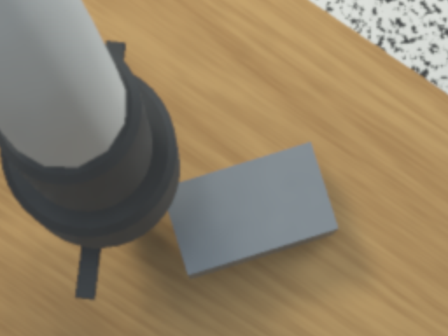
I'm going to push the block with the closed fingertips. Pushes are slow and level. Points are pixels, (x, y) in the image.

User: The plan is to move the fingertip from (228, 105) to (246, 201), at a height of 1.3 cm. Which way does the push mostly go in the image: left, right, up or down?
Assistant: down

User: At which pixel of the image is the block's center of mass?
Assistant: (248, 212)

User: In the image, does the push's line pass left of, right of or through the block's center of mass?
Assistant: Through it

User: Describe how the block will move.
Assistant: It slides along with almost no turn.
